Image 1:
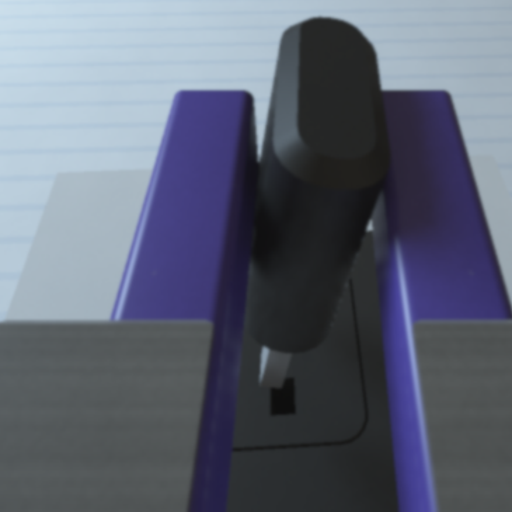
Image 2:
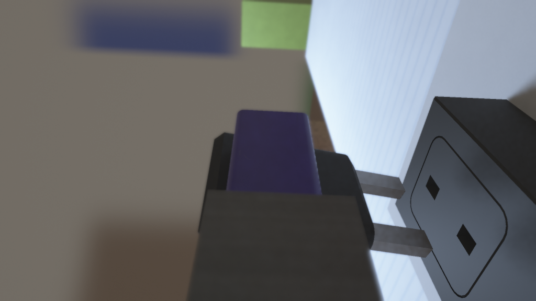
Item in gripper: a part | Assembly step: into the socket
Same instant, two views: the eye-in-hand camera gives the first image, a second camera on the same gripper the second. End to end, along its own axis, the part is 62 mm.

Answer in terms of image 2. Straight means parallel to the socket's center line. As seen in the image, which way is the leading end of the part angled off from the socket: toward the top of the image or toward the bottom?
bottom
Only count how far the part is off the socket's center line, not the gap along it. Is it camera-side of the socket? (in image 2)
No.
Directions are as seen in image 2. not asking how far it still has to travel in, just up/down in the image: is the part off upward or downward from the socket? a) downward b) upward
a
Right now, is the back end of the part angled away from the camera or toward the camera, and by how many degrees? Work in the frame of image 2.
Toward the camera, 7 degrees
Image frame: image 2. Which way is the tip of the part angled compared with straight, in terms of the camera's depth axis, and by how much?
Away from the camera, 7°
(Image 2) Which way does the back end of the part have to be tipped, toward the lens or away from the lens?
Away from the lens
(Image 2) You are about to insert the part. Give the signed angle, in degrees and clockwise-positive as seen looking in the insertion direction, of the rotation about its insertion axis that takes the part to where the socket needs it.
-3°
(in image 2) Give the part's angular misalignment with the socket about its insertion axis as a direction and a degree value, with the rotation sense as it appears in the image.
clockwise 3 deg
